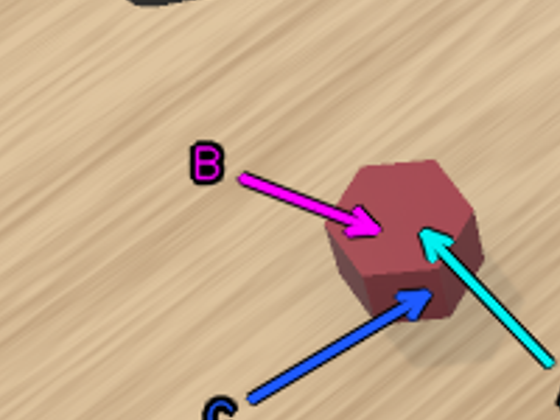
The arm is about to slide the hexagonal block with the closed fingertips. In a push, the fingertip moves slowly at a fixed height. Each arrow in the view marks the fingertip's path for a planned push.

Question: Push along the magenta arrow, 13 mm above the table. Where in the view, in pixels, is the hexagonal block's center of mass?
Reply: [405, 242]

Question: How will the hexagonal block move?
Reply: It slides along with almost no turn.
